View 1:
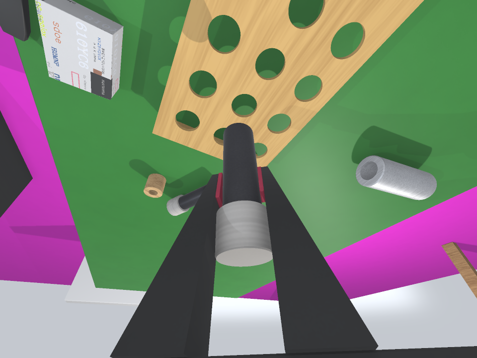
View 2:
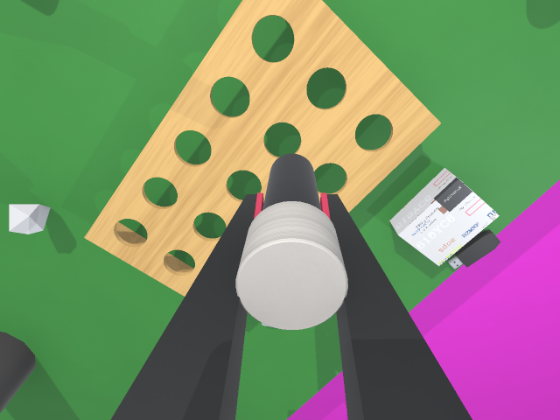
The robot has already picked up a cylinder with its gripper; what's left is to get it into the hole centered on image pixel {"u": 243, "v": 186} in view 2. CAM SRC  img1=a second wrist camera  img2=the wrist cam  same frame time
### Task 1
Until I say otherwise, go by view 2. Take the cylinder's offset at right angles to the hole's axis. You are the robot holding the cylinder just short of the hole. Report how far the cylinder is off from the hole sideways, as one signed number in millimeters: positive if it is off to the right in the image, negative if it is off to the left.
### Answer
+21.6 mm
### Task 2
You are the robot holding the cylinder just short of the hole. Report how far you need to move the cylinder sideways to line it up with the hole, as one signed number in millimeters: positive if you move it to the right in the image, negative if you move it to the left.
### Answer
-21.6 mm
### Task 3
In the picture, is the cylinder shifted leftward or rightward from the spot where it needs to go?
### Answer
It's shifted rightward.
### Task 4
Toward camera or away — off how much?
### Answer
25.5 mm toward the camera.
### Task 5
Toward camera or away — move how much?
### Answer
25.5 mm away from the camera.
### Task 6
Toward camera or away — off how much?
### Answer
25.5 mm toward the camera.
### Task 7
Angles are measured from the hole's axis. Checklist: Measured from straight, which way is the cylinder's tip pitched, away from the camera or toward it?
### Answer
The tip is pitched 2° away from the camera.
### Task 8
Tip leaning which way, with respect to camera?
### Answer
Away from the camera.
